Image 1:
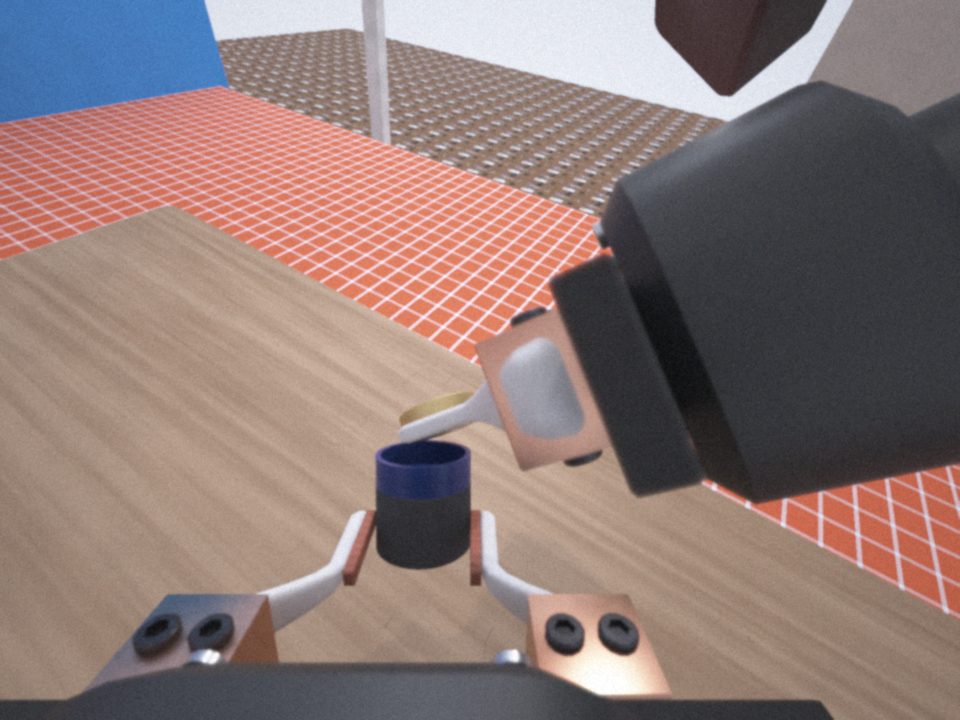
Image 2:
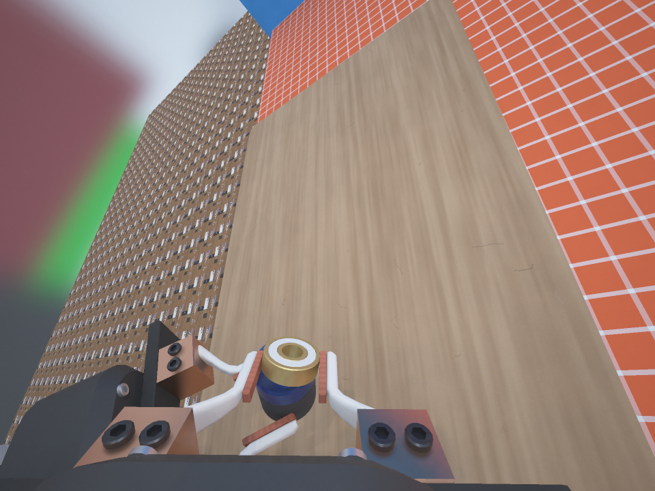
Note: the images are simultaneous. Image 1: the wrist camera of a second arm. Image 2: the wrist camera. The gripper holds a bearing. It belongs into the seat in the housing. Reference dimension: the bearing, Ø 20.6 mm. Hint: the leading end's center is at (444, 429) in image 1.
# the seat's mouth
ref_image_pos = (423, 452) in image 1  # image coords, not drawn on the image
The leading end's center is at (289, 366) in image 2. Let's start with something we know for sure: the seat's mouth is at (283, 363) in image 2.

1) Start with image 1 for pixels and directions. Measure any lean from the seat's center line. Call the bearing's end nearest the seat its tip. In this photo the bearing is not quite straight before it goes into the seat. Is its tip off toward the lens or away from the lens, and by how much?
Toward the lens, 22.7°

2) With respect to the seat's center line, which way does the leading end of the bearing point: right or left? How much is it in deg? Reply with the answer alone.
17.4° right

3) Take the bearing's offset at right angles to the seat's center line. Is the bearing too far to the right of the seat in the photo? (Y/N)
Y
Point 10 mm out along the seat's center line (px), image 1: (423, 413)
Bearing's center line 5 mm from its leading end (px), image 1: (438, 410)
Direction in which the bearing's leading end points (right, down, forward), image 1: [0.33, 0.90, -0.29]
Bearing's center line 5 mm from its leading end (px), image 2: (292, 354)
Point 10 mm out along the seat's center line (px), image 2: (281, 349)
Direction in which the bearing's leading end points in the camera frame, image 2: [-0.18, 0.97, 0.19]
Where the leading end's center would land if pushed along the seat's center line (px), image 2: (291, 374)
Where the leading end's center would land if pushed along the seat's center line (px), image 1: (444, 450)
